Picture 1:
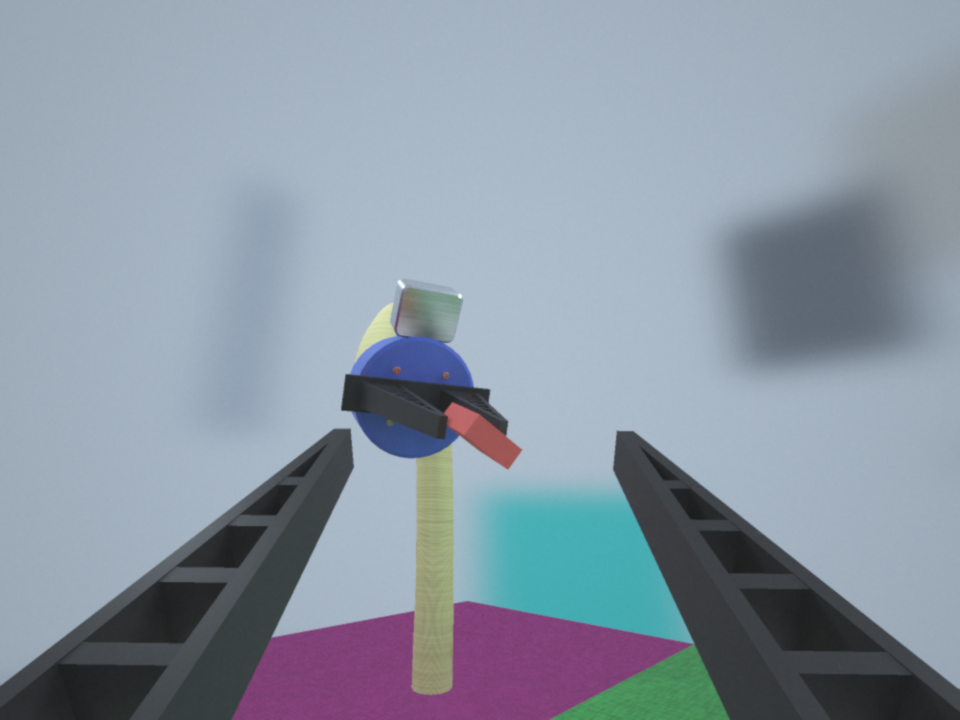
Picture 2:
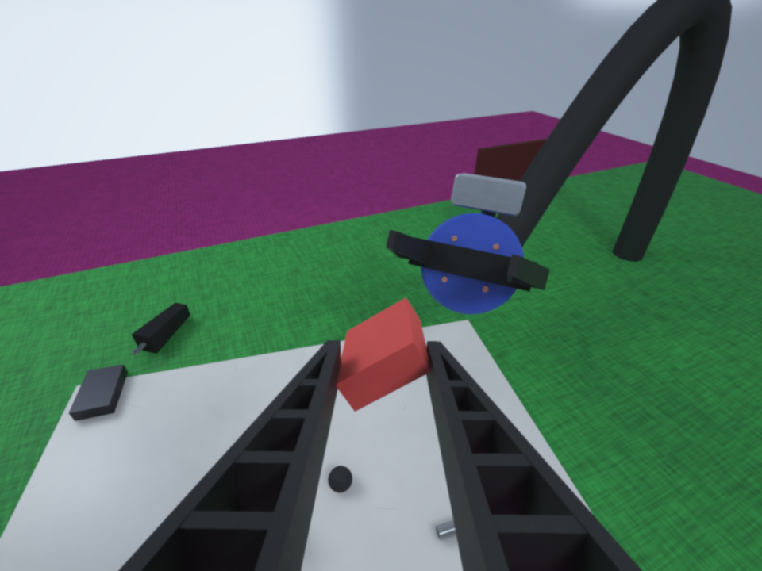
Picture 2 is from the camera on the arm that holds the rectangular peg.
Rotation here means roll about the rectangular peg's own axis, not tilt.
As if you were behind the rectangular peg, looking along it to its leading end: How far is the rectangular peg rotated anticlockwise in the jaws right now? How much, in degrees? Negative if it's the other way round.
31.8
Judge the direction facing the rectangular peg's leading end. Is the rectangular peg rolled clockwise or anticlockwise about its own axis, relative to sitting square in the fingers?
Clockwise
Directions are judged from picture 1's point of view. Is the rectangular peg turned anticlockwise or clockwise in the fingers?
Clockwise
